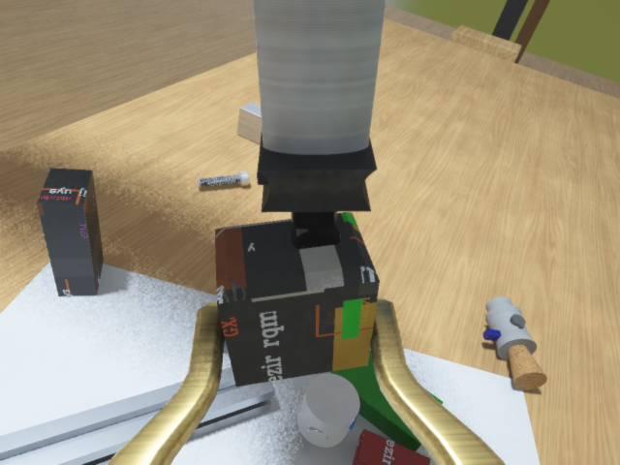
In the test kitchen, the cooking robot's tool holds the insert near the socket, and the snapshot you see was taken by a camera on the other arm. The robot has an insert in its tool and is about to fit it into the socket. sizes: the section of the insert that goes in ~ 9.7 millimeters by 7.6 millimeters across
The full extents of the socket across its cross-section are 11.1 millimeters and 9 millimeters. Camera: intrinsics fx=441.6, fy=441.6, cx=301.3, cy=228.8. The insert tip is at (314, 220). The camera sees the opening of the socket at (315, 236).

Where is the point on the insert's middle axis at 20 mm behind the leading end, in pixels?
(316, 139)
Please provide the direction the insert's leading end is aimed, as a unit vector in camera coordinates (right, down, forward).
[0.00, 0.72, 0.69]
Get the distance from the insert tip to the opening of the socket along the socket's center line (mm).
3.0
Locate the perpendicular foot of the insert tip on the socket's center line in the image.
(315, 225)
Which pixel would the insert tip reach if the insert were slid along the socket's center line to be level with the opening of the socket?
(314, 230)
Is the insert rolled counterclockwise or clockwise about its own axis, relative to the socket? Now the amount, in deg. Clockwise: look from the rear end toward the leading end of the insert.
8.8° clockwise
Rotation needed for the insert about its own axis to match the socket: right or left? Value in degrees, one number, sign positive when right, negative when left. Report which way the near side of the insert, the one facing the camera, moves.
8.8
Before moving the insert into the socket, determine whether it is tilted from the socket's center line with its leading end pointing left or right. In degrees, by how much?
1.2° left
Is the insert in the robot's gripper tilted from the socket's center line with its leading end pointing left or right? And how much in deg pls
1.2° left
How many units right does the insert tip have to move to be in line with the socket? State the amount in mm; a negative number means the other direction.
0.3
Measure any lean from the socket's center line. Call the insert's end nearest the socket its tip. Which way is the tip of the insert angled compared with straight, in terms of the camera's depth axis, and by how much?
Away from the camera, 2.3°
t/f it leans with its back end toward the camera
true
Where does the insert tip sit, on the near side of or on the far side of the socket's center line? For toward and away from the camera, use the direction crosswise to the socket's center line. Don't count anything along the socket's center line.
far side
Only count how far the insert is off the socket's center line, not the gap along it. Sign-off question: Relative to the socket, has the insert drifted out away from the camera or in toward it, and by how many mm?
Out away from the camera, 1.7 mm
